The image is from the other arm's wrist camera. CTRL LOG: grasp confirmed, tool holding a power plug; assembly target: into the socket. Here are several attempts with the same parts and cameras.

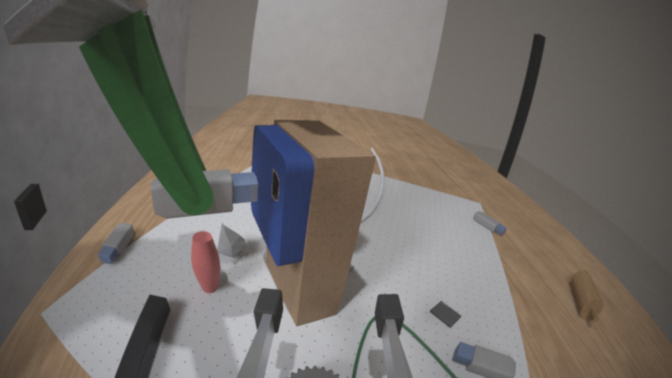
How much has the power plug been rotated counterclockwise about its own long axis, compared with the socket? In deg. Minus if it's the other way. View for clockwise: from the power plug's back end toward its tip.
0
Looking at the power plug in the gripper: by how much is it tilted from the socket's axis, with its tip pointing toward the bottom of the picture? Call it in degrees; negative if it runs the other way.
0
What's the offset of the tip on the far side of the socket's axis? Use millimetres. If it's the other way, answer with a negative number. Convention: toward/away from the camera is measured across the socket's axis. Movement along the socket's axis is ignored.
0.0
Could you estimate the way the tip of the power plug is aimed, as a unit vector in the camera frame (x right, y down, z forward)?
[0.87, -0.08, 0.49]
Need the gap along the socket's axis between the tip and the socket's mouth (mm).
10.7

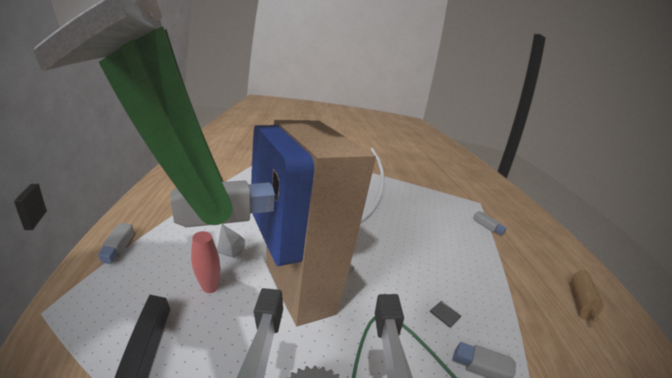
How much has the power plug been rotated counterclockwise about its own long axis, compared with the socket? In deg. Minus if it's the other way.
0
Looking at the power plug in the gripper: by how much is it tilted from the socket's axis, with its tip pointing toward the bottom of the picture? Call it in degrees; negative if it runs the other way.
1
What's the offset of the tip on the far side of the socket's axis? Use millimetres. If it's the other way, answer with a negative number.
2.8
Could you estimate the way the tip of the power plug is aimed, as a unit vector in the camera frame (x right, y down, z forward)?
[0.88, -0.07, 0.46]
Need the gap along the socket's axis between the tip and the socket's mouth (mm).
1.7
